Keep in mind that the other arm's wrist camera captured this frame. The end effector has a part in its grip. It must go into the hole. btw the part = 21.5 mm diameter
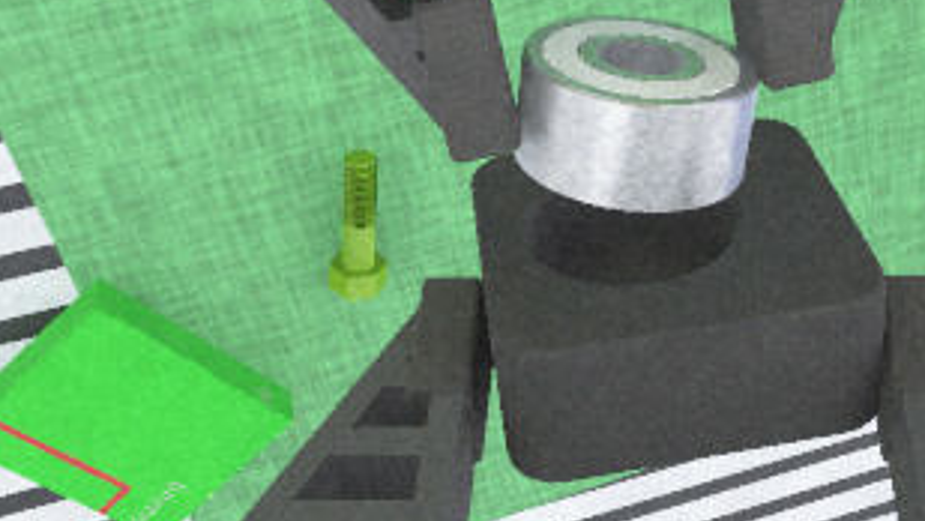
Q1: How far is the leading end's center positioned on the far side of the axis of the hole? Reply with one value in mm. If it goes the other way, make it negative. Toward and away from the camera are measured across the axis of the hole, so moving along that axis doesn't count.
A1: -10.6
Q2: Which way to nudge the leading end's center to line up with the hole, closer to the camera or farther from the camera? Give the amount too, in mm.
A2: farther, 10.6 mm
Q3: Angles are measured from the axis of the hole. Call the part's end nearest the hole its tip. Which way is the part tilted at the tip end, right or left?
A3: Left
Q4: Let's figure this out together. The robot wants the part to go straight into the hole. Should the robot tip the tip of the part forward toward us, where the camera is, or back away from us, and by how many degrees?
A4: Back away from us, 4 degrees.
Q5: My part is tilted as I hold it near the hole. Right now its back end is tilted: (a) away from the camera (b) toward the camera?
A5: a
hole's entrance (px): (631, 219)
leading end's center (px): (628, 156)
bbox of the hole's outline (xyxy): [529, 166, 734, 279]
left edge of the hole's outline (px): (529, 226)
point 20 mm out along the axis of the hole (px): (619, 48)
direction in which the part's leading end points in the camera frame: [-0.12, 0.90, 0.42]
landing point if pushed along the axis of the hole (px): (637, 277)
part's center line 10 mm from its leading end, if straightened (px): (621, 59)
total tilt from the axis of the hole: 12 deg
